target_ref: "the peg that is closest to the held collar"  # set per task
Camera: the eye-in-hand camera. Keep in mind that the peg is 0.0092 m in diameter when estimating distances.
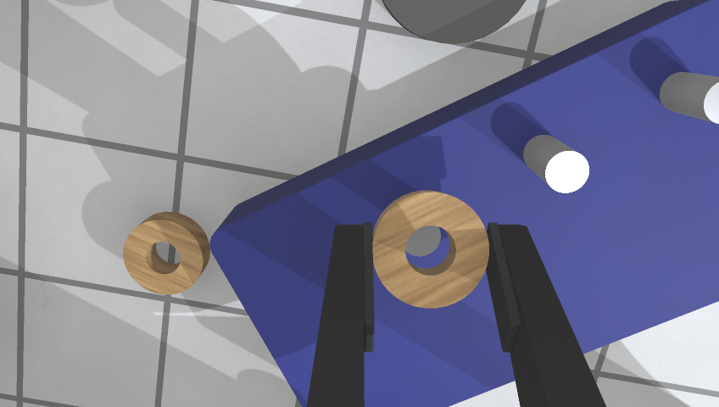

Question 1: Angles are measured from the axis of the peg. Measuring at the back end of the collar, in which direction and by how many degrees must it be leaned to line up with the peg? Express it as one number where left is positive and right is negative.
+4.4°
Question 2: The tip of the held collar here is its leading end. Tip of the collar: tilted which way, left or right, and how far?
4.4° to the left
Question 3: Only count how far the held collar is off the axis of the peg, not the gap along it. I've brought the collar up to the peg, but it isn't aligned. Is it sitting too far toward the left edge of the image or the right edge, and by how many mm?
The right edge, 0.9 mm
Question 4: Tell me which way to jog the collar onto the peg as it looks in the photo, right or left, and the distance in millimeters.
Left, 0.9 millimeters
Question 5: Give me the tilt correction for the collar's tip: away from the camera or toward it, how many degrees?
Toward the camera, 12.0°
